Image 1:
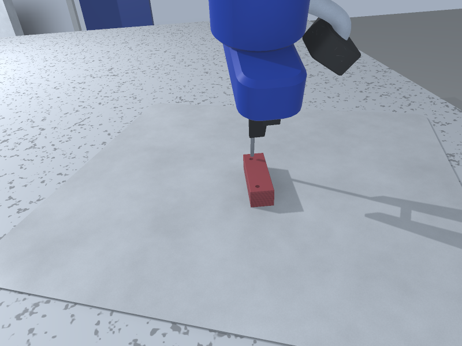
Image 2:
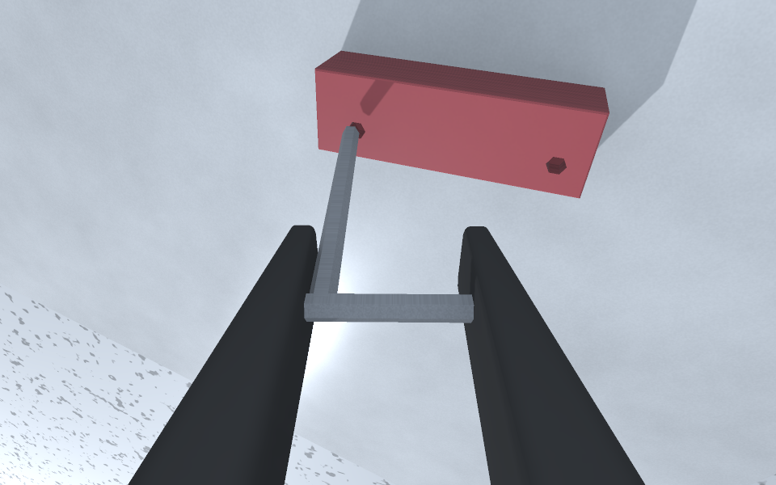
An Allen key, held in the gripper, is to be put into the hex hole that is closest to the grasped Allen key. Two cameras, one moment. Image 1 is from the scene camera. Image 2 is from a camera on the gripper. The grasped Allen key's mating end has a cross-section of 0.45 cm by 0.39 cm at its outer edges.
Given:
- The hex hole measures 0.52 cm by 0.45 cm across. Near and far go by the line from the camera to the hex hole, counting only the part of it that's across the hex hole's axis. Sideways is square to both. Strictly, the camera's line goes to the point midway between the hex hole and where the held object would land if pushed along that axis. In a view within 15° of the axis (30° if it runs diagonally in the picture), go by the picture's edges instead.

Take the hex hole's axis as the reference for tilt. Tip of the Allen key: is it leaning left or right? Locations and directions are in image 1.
Left.

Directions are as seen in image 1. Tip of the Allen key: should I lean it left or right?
Right.

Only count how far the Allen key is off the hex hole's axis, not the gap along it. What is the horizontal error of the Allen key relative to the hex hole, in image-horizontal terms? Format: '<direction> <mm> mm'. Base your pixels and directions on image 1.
right 1.0 mm

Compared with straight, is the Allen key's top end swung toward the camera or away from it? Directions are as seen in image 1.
The top end is swung toward the camera.

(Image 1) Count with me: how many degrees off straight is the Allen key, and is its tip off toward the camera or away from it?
16.5 degrees, away from the camera.
